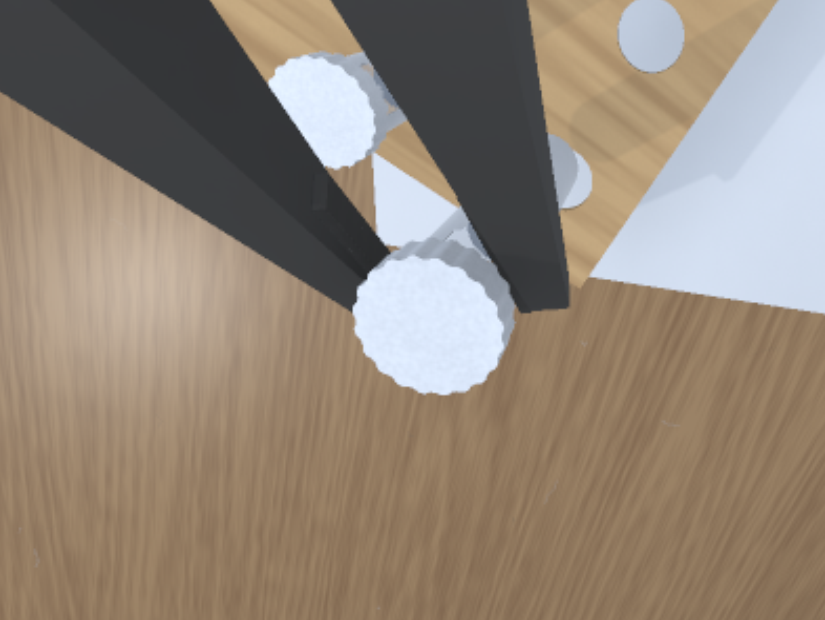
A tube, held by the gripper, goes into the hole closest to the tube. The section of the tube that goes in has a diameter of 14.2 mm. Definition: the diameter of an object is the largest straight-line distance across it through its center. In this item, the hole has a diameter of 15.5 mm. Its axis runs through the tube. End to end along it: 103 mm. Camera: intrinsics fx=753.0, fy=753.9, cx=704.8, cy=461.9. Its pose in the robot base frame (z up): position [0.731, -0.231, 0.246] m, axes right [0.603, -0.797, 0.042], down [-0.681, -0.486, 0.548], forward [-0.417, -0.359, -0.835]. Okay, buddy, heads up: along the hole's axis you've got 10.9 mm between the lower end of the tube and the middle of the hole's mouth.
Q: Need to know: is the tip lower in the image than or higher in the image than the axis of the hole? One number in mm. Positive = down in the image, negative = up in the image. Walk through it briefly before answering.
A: Tip at (548, 165), hole at (561, 179)
Gap along the axis ≈ 10.9 mm
Pushed straight in, it lands at (554, 155)
Its miss has a component of 24.0 px up in the image
Scale that way ≈ 4.22 px/mm
Offset = 24.0 / 4.22 = 5.7 mm
So: -5.7
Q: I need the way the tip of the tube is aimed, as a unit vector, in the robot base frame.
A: [-0.02, -0.02, -1.00]
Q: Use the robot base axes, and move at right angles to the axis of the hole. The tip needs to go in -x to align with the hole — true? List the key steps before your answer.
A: Move right ≈ 1.2 mm, along [0.60, -0.80, 0.00]
Move down in the image ≈ 5.7 mm, along [-0.80, -0.60, 0.00]
x: 1.2 × 0.6 + 5.7 × -0.8 = -3.8 mm
So: Yes
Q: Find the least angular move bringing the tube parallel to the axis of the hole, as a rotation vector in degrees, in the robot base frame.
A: [1, -1, 0]
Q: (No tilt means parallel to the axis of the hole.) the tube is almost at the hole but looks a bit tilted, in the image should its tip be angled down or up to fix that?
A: its tip should be angled up.
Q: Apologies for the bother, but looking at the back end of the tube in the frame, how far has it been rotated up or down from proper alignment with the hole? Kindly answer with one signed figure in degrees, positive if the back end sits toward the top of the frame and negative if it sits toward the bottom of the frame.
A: +2°
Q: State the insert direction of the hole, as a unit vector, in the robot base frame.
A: [0.00, 0.00, -1.00]
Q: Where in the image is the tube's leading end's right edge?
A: (575, 164)
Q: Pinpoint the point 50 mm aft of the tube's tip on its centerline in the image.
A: (509, 218)
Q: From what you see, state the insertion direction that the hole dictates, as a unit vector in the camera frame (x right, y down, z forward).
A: [-0.04, -0.55, 0.84]
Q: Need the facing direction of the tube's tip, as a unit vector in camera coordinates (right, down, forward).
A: [-0.04, -0.53, 0.85]
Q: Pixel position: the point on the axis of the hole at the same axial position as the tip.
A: (556, 190)
